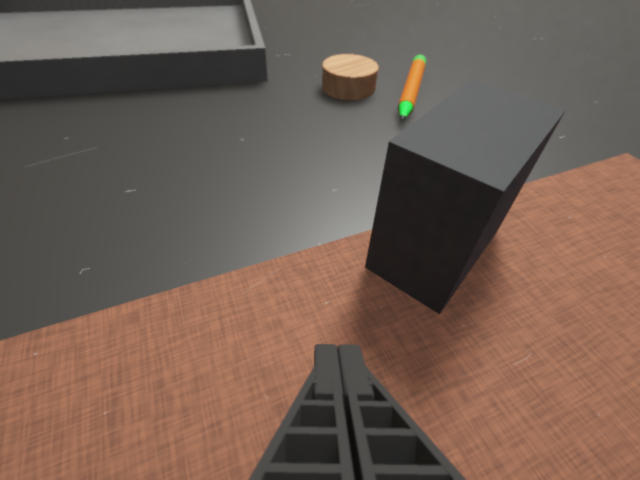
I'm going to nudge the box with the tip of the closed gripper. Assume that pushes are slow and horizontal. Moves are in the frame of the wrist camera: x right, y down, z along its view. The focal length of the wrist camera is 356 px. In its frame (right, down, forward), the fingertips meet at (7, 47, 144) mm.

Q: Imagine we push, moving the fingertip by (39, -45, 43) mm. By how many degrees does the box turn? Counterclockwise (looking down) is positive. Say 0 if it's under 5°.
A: -6
